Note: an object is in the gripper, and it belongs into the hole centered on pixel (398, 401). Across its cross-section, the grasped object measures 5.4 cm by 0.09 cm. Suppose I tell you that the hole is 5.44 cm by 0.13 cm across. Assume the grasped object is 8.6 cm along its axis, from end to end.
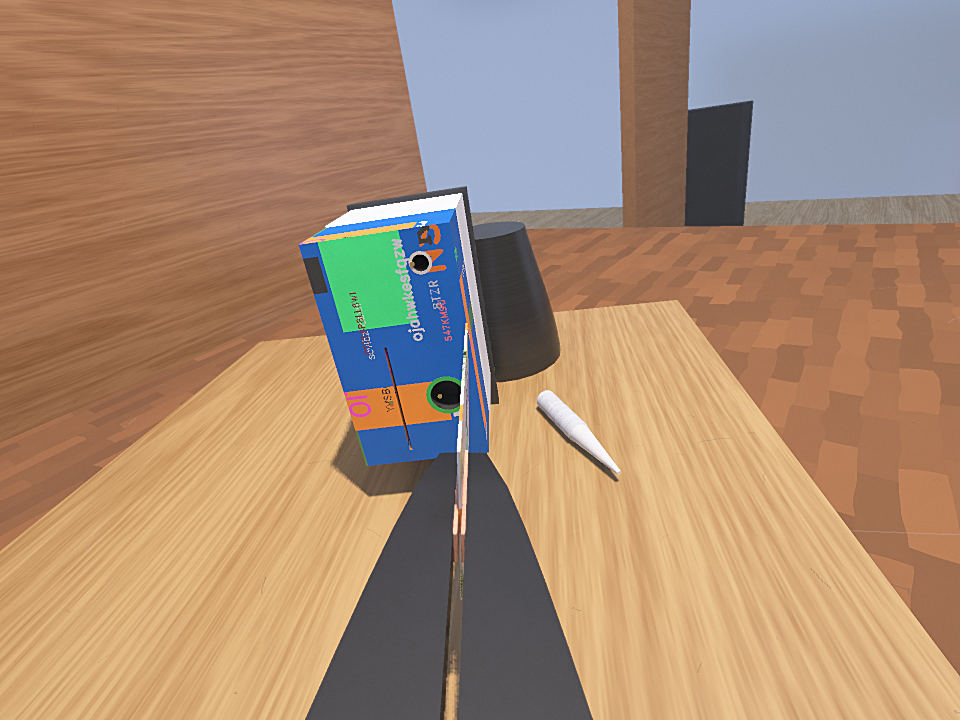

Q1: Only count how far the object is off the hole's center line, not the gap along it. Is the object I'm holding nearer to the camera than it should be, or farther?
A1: It's nearer than it should be.

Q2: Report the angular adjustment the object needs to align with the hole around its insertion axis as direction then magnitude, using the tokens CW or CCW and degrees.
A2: CCW 8.5

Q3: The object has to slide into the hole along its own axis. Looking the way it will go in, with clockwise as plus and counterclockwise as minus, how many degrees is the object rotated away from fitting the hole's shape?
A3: +8.5°

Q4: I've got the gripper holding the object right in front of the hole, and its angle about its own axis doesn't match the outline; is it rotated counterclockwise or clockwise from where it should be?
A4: It's rotated 8.5° clockwise from where it should be.

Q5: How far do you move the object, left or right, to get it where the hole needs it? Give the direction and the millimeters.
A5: 28 mm left

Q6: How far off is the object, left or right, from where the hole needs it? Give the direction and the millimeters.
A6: 28 mm right
